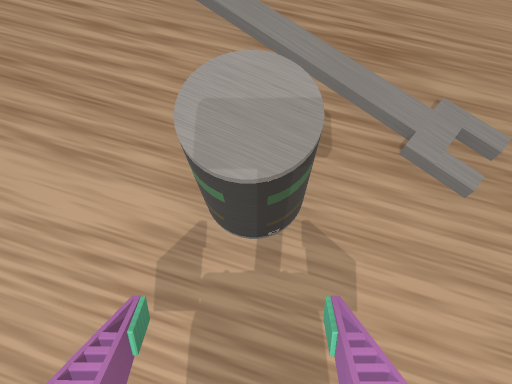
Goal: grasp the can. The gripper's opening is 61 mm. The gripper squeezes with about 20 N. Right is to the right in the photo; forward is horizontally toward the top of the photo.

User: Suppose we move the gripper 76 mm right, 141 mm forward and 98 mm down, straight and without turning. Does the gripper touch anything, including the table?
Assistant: Yes.

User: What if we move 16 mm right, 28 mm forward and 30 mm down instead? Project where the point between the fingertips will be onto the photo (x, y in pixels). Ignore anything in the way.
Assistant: (277, 246)

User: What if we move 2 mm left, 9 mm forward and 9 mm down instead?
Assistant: (232, 285)
